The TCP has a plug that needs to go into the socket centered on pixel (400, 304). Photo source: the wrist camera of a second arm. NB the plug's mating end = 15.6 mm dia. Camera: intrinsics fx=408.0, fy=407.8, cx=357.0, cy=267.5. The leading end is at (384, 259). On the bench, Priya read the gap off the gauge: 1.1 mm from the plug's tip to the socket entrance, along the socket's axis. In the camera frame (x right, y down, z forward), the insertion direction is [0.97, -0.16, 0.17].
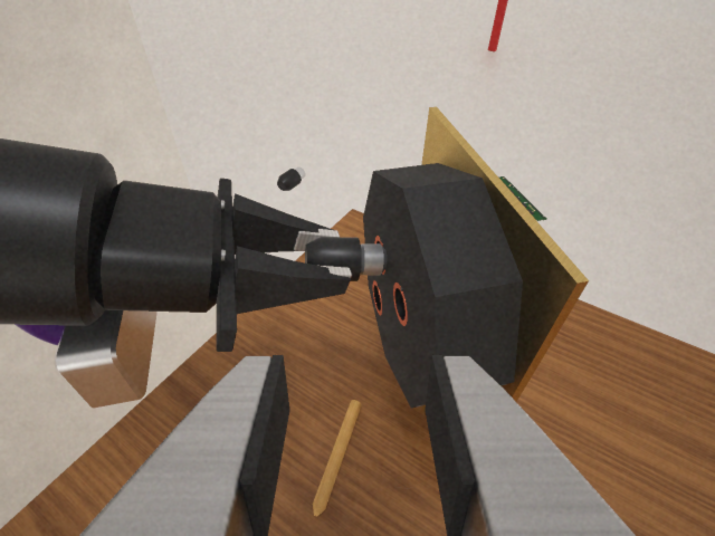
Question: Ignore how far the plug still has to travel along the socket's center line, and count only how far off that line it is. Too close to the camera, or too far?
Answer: Too far.
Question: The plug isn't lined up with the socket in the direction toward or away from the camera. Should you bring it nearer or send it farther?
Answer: Nearer
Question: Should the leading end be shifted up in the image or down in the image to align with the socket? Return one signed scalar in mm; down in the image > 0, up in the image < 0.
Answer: +22.8
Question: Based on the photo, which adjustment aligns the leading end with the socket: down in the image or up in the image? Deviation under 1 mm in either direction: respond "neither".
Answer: down
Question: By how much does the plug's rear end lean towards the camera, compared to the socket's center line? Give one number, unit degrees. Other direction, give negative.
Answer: +2
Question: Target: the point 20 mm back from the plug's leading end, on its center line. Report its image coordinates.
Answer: (345, 259)
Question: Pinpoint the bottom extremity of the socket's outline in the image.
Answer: (402, 320)
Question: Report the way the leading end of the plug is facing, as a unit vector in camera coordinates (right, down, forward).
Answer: [0.98, 0.01, 0.20]
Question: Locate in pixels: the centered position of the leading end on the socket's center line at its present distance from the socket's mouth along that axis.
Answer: (397, 304)
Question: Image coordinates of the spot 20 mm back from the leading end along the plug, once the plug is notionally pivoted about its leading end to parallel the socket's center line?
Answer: (345, 265)
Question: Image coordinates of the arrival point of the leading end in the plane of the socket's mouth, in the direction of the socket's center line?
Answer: (386, 259)
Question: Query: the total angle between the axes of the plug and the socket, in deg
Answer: 10
